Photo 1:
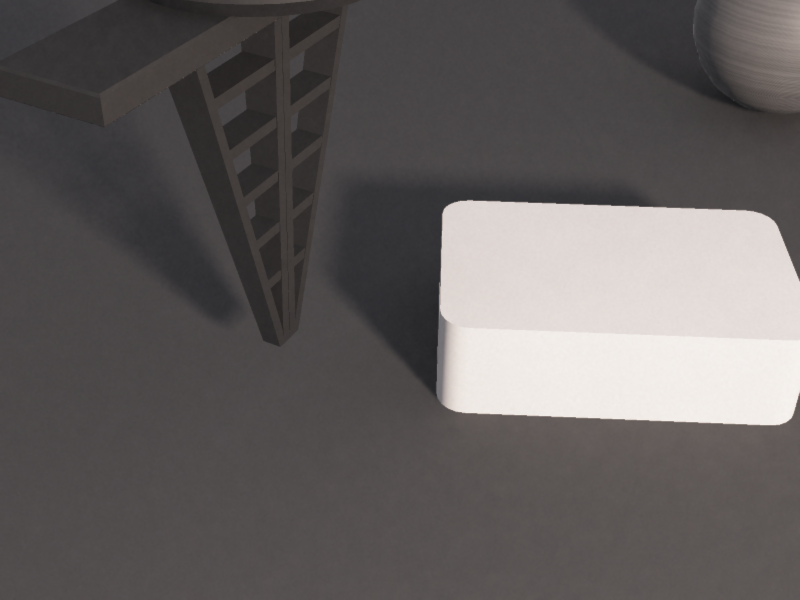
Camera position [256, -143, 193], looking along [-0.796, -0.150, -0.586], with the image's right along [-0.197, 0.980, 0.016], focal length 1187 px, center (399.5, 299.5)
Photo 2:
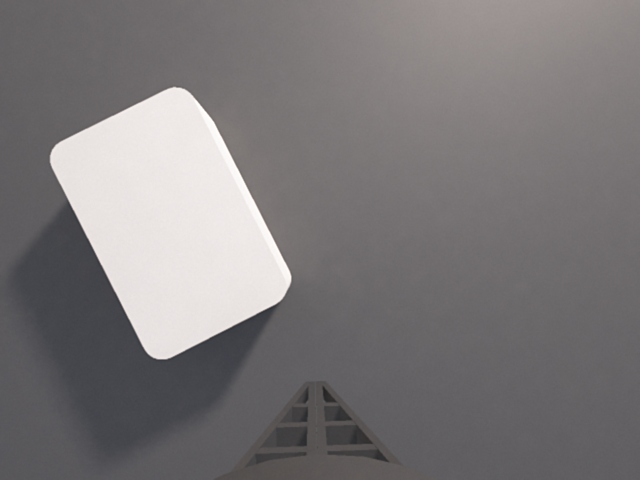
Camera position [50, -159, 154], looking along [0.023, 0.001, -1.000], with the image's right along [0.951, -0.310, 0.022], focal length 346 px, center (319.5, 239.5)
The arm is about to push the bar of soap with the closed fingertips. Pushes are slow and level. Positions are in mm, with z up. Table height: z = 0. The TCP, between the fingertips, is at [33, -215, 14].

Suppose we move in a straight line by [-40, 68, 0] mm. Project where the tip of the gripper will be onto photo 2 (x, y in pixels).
[168, 258]

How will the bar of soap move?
It slides, and turns clockwise by about 20° (seen from above).
